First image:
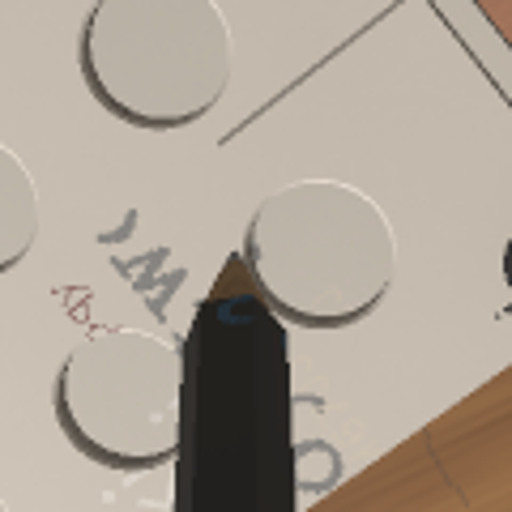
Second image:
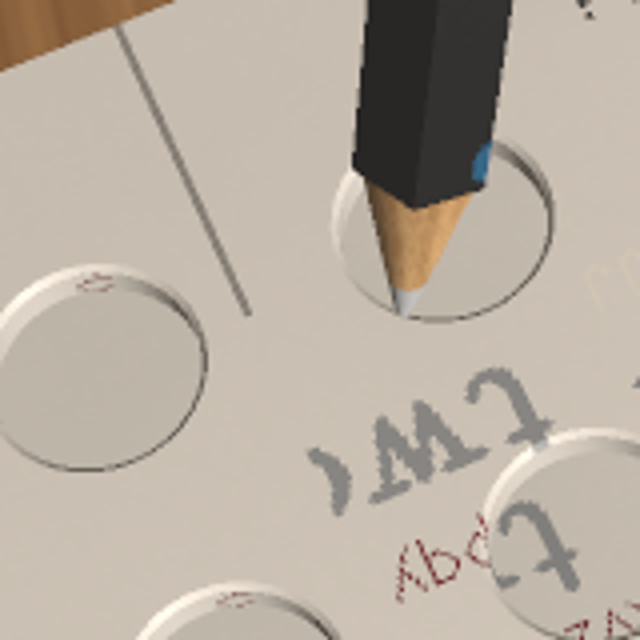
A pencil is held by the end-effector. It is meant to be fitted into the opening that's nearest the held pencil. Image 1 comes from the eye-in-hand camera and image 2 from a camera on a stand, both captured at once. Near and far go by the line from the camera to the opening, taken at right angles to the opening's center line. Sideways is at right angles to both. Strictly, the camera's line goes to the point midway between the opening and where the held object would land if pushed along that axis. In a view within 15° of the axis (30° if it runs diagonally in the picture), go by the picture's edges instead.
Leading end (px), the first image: x=234, y=255
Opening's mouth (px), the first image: x=319, y=254
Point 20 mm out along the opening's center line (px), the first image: x=284, y=323
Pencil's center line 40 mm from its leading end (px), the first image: x=234, y=488
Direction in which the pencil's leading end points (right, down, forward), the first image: [-0.01, -0.41, 0.91]
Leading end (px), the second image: x=403, y=311
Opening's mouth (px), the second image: x=442, y=219
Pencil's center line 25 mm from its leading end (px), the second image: x=434, y=56
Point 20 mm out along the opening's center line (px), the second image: x=404, y=55
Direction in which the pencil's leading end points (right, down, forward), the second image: [-0.17, 0.48, 0.86]
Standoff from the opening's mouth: 2 mm
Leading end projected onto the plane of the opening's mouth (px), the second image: x=406, y=324
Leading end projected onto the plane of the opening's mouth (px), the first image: x=238, y=249

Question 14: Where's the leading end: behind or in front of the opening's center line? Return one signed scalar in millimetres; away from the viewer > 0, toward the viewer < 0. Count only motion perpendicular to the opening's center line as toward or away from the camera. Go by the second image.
-6

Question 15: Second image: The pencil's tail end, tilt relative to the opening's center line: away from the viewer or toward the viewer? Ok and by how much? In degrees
Away, 5°

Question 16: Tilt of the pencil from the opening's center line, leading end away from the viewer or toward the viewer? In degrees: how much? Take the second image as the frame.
Toward, 5°

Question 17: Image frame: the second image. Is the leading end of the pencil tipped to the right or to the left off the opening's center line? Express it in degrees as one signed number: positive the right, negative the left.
-11

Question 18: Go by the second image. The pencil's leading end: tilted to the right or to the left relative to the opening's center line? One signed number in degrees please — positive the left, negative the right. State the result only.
11
